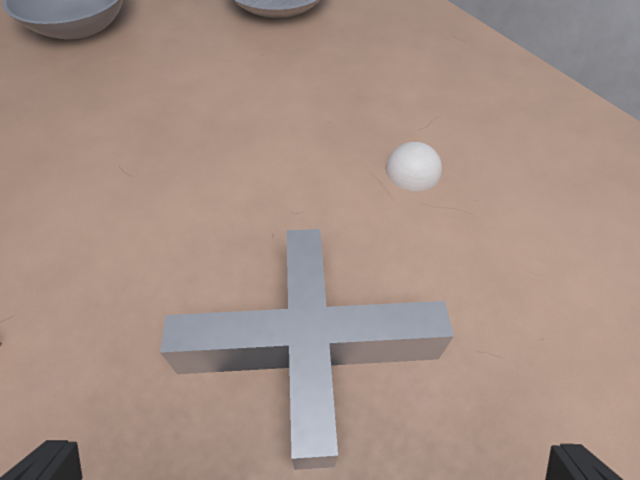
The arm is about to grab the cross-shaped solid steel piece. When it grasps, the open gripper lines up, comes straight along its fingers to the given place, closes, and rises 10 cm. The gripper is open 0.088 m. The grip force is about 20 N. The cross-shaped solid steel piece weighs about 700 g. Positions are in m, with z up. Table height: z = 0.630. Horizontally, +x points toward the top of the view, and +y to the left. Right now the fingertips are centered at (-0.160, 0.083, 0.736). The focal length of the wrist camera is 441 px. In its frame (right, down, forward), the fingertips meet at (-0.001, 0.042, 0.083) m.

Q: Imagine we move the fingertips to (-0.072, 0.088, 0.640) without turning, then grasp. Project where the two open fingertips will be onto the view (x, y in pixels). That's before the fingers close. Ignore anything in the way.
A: (213, 289) and (396, 291)

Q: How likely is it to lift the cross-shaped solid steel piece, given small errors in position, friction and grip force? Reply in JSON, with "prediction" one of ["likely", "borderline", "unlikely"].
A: {"prediction": "unlikely"}

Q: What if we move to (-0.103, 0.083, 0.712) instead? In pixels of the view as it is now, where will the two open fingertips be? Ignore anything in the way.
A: (172, 264) and (458, 267)

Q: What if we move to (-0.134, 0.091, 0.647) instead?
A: (180, 421) and (407, 423)
